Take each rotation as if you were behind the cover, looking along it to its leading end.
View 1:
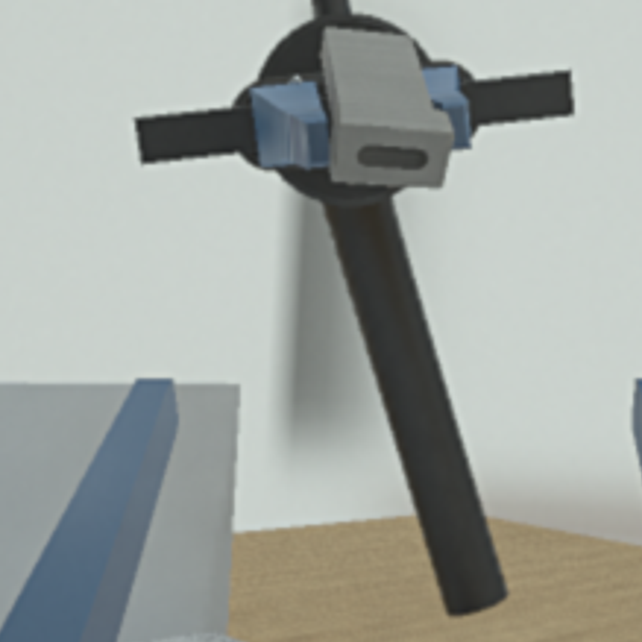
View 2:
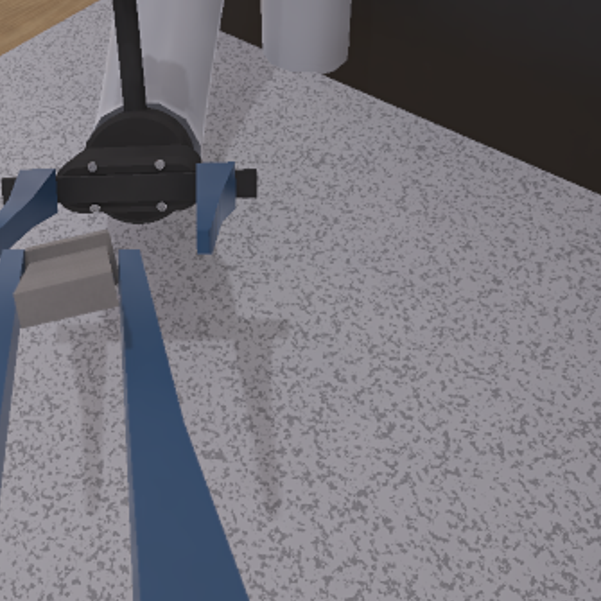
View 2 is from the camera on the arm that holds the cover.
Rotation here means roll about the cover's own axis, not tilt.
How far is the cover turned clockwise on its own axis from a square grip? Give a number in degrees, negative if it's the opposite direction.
-13
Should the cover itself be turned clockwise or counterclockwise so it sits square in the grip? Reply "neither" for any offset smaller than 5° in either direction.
Clockwise
